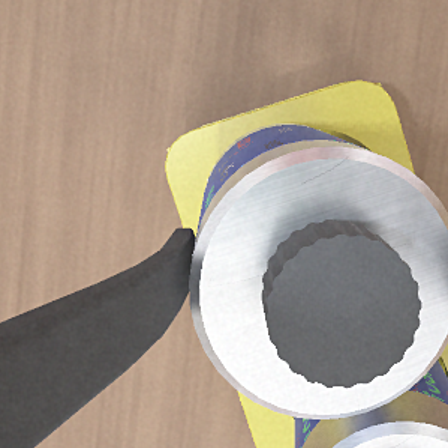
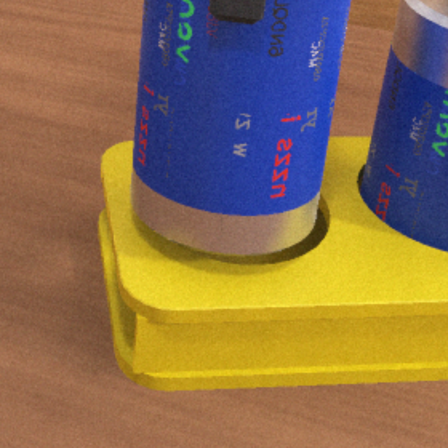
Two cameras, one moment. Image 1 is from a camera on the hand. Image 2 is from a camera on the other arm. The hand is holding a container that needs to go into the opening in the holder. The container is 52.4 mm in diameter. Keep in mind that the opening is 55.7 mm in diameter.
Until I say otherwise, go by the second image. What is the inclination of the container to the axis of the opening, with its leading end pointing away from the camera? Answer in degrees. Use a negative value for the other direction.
-6
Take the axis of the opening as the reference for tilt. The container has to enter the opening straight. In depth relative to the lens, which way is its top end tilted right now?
Away from the lens
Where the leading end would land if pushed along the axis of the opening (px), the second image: (219, 220)
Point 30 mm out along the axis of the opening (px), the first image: (317, 232)
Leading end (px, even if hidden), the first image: (284, 203)
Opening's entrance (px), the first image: (313, 211)
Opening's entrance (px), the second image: (234, 203)
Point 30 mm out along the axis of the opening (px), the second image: (245, 116)
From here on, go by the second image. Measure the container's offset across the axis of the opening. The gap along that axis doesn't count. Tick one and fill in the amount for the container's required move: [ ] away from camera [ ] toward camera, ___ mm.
Away from camera, 10 mm
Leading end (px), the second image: (220, 208)
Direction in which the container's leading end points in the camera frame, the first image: [-0.11, -0.10, 0.99]
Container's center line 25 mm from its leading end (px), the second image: (229, 129)
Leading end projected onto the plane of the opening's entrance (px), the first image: (284, 200)
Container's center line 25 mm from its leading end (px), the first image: (293, 218)
